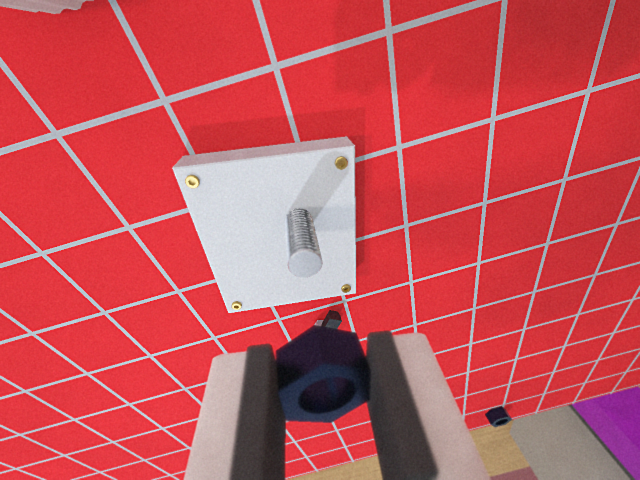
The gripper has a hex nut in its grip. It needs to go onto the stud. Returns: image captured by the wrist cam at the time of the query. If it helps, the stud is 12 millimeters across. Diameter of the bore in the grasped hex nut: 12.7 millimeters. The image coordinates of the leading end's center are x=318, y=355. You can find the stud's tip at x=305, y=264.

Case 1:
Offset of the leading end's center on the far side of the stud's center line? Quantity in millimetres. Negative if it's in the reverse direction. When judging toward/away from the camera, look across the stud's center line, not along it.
3

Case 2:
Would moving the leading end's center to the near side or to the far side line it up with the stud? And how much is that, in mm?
Near side, 3 mm
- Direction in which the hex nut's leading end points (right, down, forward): [-0.19, -0.50, 0.85]

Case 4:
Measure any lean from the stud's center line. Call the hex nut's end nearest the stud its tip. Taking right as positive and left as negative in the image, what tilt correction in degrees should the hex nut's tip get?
4°

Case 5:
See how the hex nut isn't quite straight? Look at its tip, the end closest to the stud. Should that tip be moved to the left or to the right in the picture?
Right
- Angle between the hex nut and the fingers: 9°
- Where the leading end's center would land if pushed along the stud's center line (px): x=306, y=272
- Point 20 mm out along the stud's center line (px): x=311, y=310
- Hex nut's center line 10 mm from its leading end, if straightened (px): x=324, y=397
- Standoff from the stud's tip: 31 mm

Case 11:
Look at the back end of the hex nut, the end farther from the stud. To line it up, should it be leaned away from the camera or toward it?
Away
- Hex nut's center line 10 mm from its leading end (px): x=327, y=395
